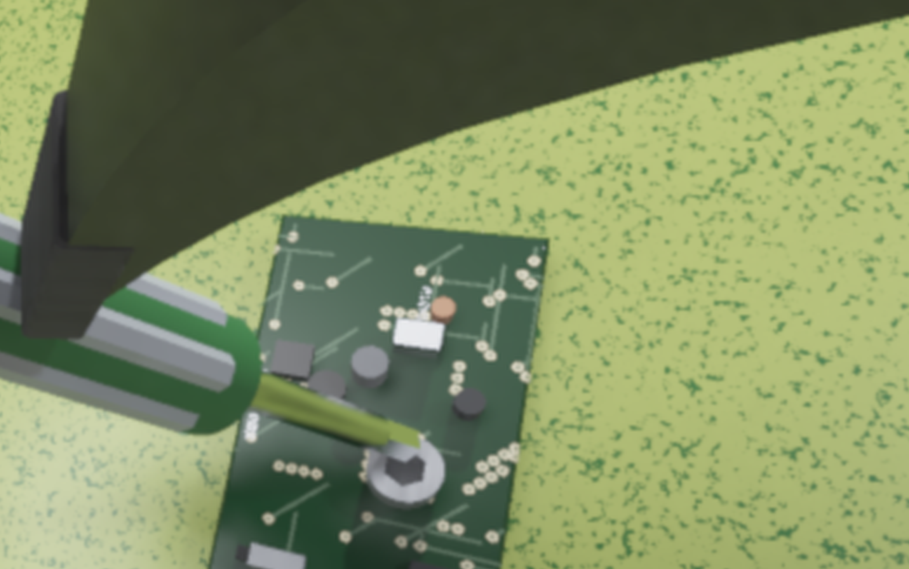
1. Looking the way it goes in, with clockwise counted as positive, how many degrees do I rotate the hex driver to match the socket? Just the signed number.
+14

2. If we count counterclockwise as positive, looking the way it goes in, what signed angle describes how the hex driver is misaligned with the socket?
14°

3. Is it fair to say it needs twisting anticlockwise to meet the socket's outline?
No

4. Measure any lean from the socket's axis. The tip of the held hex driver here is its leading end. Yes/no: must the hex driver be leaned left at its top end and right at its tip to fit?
no

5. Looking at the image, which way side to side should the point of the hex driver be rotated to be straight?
Left

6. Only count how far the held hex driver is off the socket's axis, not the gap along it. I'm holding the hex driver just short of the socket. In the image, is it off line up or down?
up

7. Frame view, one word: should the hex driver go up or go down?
down

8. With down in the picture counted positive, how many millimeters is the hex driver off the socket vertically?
-4 mm

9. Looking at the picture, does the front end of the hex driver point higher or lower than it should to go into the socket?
lower

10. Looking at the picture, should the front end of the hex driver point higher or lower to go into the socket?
higher

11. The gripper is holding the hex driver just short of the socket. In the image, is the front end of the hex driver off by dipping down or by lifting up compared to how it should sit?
down
